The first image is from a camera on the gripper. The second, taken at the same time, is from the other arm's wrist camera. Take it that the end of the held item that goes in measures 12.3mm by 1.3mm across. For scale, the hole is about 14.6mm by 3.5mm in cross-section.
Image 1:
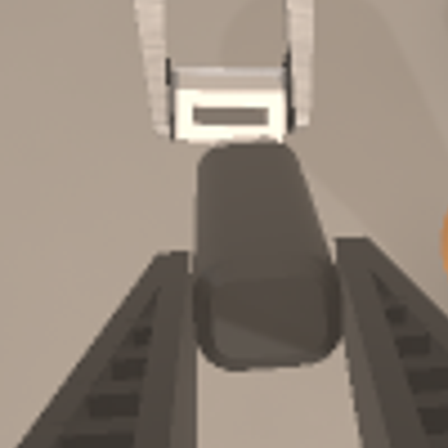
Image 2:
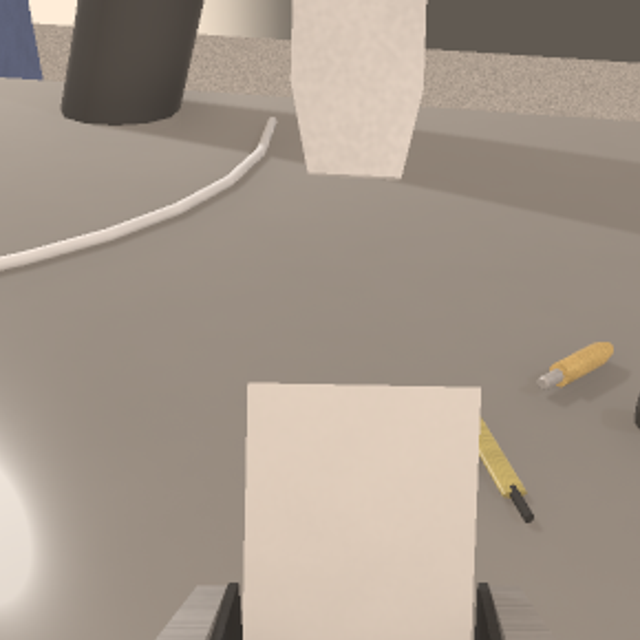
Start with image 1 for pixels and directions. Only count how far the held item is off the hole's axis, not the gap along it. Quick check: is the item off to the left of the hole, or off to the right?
It's off to the right.
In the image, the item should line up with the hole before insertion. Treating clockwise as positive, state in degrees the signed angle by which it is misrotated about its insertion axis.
-7°
